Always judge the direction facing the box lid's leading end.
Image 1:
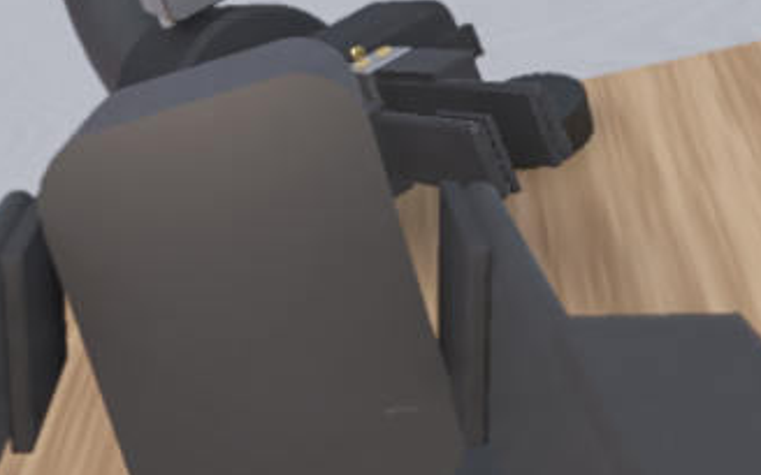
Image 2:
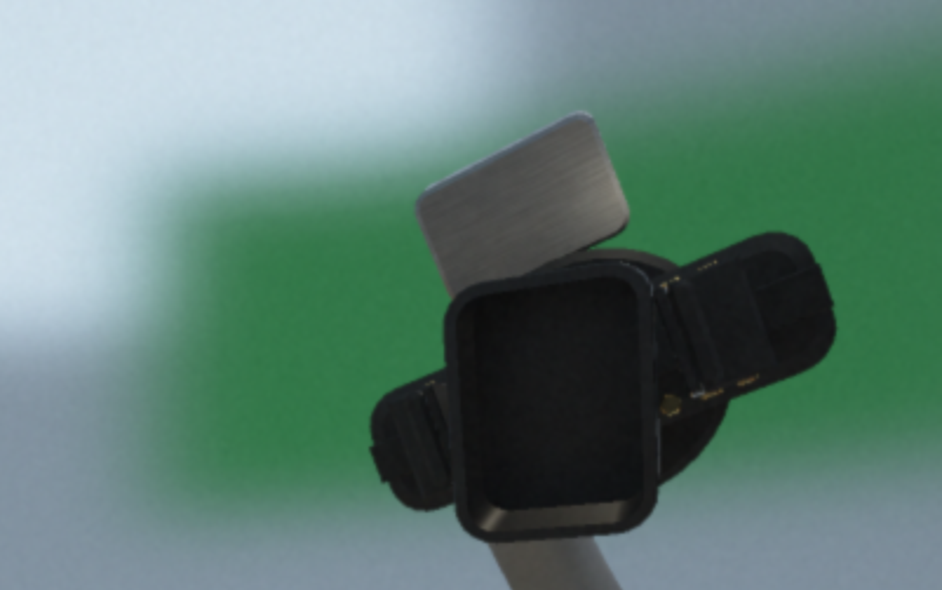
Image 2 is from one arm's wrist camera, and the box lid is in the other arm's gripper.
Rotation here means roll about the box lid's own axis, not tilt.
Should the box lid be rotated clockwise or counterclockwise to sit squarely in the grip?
Counterclockwise
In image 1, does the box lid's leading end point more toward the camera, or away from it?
Away
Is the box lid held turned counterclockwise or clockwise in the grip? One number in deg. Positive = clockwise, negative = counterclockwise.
16.3
